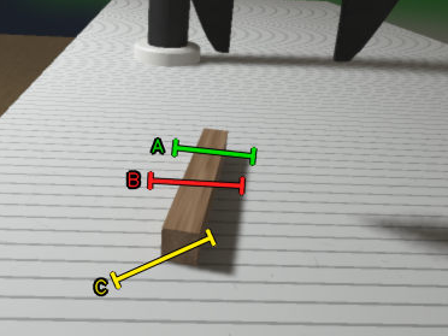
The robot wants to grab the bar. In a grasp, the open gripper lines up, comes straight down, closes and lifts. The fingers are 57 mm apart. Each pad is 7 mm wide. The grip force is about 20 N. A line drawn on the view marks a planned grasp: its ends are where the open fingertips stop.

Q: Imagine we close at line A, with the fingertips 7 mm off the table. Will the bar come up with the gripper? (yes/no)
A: yes
